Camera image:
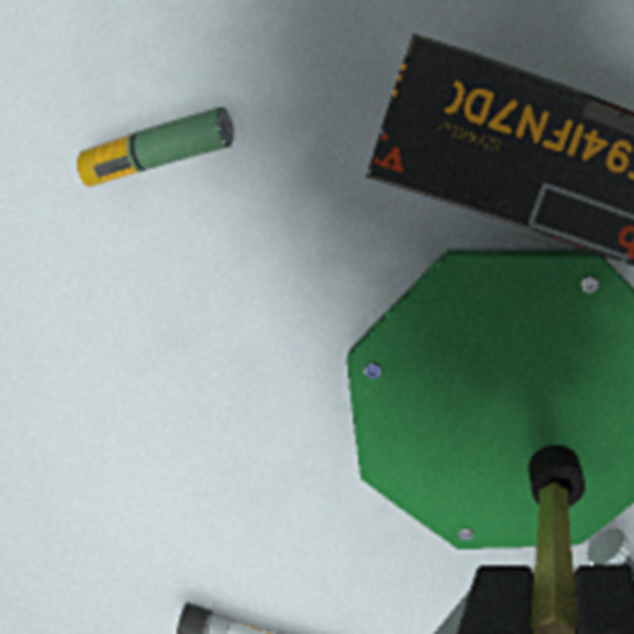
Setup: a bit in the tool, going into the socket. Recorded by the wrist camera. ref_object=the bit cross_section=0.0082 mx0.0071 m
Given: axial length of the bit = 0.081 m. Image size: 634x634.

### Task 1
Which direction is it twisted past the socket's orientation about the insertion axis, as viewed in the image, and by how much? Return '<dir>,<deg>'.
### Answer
clockwise,21
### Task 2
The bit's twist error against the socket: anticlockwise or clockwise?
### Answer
The twist error is clockwise.
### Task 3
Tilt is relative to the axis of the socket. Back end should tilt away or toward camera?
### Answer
away
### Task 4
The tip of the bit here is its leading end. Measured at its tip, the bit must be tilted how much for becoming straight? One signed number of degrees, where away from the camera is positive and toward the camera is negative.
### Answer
-22°
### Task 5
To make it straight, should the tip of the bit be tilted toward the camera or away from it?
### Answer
The tip should be tilted 22° toward the camera.
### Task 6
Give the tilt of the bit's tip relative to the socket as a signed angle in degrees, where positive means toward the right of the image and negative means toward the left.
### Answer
+3°
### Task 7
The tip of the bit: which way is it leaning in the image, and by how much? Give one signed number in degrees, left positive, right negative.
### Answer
-3°
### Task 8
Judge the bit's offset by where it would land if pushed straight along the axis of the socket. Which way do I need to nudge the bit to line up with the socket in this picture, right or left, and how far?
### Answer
Right, 2 mm
